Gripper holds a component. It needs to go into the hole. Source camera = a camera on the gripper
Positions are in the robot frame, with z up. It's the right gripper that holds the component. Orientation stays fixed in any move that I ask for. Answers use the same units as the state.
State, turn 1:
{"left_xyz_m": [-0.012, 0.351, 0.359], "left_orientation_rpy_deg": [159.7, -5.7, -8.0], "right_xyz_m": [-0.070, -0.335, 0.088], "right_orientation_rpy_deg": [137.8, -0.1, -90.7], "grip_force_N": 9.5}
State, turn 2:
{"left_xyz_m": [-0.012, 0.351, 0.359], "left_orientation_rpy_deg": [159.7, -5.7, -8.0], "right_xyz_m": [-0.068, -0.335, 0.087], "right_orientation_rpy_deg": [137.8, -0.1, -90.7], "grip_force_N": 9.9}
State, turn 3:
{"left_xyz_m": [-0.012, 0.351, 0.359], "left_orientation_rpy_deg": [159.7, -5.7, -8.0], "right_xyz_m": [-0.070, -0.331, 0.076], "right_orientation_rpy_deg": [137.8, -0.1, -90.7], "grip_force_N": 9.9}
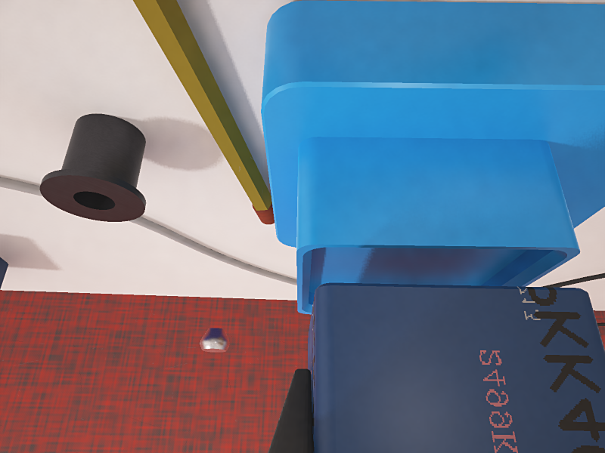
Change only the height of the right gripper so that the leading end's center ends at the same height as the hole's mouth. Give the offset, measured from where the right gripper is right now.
[0.000, 0.000, -0.009]
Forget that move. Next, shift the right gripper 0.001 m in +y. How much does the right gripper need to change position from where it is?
[0.000, 0.001, 0.000]
